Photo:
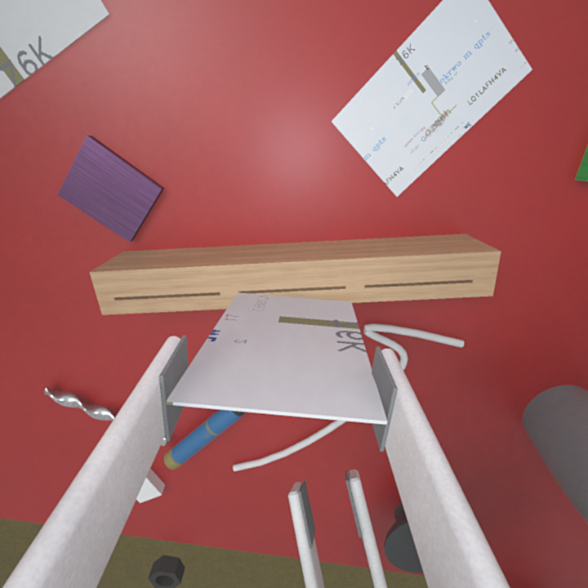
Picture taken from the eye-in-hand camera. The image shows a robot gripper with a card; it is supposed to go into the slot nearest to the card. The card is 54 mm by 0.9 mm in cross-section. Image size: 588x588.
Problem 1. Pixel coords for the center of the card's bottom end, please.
(294, 298)

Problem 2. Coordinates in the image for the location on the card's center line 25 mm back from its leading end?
(290, 318)

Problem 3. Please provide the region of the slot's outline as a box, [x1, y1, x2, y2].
[240, 286, 344, 294]

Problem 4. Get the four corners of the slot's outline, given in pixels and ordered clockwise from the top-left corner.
(240, 291), (344, 286), (344, 289), (240, 294)

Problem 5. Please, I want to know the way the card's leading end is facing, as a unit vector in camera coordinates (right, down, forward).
[0.05, -0.32, 0.95]

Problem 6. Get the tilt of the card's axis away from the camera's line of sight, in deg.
19°

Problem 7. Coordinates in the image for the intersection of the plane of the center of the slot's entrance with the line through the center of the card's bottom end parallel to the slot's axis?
(294, 288)

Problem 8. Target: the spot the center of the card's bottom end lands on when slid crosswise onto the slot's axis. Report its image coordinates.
(292, 300)

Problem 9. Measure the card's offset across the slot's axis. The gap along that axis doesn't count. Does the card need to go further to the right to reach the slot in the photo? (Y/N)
N

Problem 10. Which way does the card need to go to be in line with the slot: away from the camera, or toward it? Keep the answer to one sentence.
It needs to go away from the camera.

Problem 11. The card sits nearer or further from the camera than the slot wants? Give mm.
Nearer, 1 mm.

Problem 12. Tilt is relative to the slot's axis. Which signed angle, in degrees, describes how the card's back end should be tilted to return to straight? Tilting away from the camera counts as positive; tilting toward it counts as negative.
+4°

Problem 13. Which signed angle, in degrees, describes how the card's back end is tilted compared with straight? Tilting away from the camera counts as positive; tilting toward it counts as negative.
-4°

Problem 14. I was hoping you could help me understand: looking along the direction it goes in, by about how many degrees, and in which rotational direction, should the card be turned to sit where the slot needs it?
7° counterclockwise

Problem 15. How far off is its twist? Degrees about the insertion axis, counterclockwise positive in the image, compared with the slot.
-7
